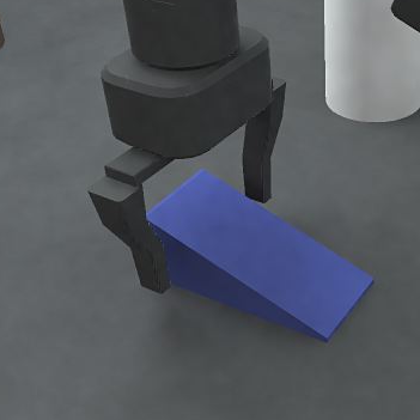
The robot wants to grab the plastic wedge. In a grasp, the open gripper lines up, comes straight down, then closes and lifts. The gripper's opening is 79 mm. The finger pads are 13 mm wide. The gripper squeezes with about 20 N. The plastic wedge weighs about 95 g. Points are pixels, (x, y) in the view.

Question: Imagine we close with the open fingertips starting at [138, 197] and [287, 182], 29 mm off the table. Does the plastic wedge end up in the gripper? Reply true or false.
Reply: false
